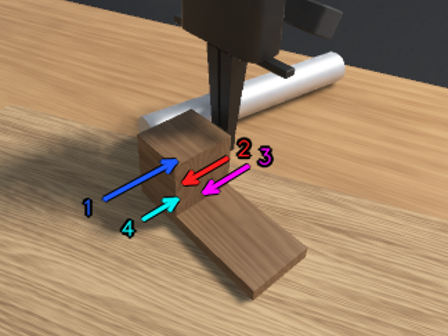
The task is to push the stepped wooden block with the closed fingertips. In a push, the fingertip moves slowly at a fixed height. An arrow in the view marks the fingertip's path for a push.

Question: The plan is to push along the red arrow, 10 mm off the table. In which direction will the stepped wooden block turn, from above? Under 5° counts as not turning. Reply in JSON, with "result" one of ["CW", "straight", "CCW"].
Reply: {"result": "CCW"}

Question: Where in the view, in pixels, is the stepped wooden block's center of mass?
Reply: (196, 180)

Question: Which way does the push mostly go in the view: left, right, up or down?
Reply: left

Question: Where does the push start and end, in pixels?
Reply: From (226, 158) to (184, 182)
